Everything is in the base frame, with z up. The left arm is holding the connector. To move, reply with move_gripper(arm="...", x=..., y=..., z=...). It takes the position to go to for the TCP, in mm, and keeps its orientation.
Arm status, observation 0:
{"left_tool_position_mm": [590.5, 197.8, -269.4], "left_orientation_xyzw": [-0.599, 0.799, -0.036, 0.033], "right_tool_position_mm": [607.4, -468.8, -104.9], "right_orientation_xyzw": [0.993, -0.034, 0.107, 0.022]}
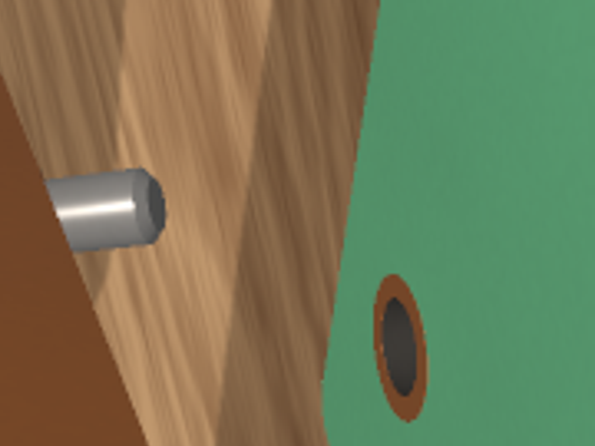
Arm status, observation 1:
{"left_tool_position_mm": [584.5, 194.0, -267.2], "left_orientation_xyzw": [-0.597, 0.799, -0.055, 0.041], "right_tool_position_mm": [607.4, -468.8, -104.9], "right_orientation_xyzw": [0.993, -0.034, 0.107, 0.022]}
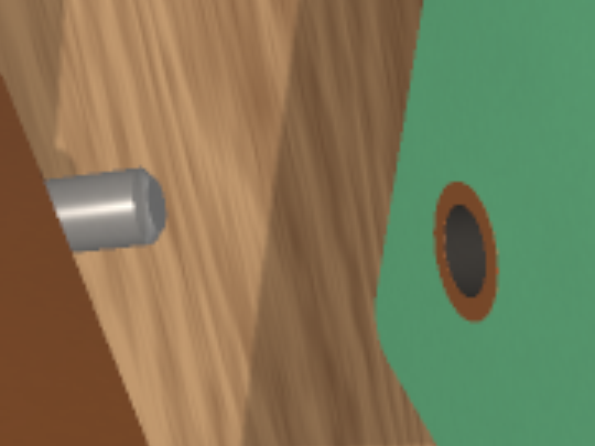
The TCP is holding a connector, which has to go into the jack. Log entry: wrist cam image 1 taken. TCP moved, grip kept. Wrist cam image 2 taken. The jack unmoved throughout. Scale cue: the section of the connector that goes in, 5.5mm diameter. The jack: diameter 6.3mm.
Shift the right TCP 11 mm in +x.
move_gripper(arm="right", x=618.4, y=-468.8, z=-104.9)
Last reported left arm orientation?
[-0.597, 0.799, -0.055, 0.041]
